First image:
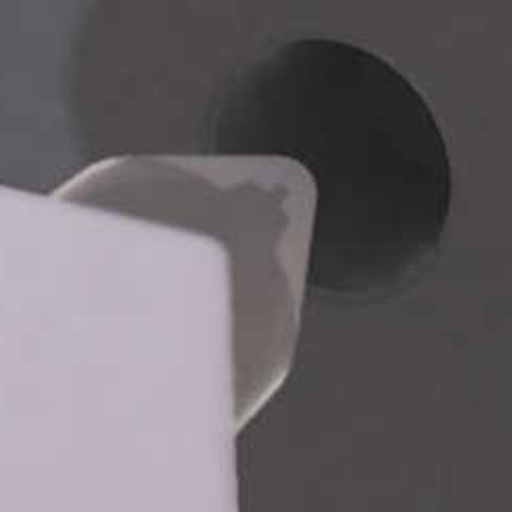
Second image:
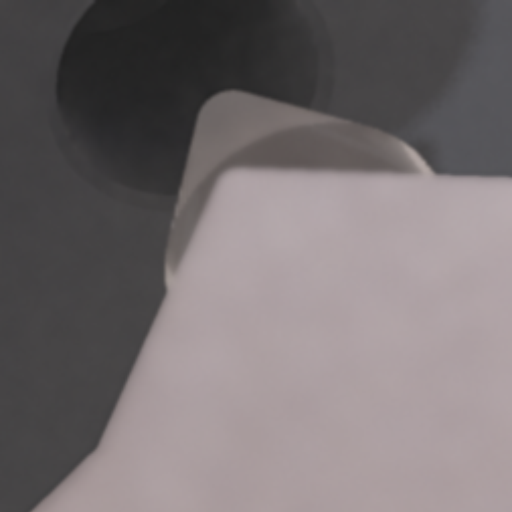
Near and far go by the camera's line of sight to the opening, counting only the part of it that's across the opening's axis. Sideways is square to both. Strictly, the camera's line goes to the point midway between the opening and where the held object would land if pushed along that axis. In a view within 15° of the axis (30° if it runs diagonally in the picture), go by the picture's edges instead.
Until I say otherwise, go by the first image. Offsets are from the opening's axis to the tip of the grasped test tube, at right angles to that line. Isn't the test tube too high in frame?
Yes
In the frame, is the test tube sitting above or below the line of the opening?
Above
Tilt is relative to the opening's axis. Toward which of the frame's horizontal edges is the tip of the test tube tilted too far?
Toward the top edge
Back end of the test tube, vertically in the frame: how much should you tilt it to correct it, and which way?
3°, up
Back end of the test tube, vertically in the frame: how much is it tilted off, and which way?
3°, down
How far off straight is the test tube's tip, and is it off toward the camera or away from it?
2°, toward the camera
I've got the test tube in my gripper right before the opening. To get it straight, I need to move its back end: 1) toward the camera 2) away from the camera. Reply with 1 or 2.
1
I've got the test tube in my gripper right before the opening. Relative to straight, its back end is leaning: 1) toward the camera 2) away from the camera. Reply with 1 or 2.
2
